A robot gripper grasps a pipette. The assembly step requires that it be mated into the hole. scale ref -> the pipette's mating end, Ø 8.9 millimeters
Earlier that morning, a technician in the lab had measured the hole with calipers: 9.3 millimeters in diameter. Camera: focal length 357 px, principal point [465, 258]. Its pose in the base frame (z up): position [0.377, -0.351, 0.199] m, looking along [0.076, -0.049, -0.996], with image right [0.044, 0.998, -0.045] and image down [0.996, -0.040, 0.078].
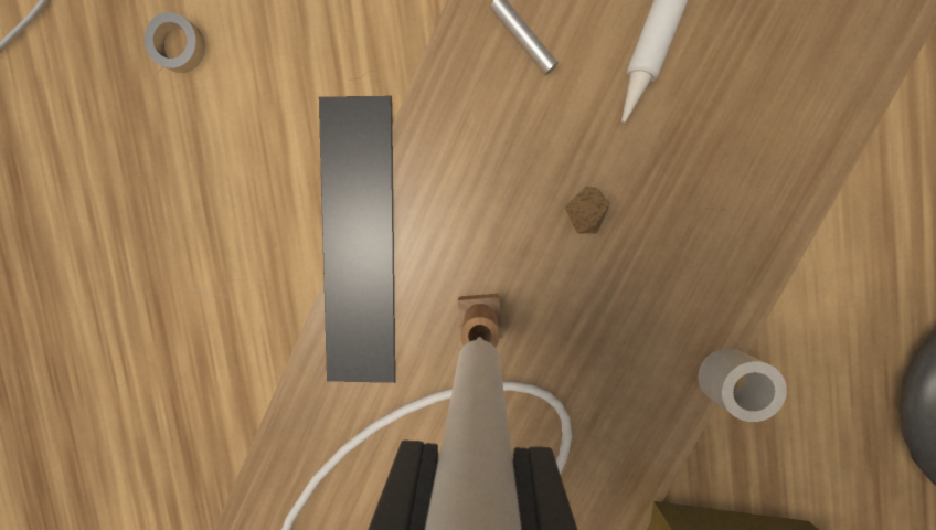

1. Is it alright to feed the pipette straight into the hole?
Yes. It's lined up and straight, so push it straight in.

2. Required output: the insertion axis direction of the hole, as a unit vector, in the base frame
[0.00, 0.00, -1.00]

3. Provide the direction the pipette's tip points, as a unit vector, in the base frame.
[0.00, 0.01, -1.00]

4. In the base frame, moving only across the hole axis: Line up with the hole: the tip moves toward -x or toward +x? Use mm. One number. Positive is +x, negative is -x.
0

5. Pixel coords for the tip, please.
[479, 339]

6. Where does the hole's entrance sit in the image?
[479, 336]

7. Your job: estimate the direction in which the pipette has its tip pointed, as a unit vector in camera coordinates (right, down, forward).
[0.05, -0.08, 1.00]

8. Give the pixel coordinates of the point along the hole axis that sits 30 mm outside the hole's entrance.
[479, 365]

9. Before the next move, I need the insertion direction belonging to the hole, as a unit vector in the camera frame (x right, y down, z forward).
[0.05, -0.08, 1.00]

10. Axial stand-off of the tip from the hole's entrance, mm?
4 mm

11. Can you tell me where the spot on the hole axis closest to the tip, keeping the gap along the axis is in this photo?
[479, 339]

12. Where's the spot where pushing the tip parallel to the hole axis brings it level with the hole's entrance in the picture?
[479, 336]
